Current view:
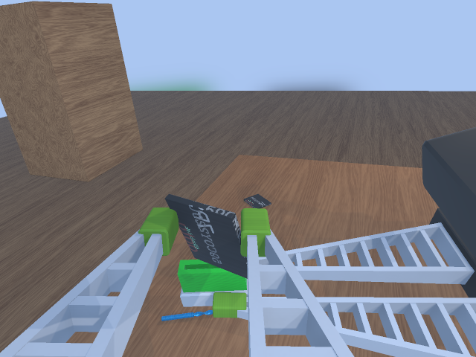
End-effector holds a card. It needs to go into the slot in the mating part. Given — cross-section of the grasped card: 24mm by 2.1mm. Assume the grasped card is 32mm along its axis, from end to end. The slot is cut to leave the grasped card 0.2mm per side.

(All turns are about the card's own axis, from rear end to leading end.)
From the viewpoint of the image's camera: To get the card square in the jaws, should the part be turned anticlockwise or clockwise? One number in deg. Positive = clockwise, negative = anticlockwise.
-28.3
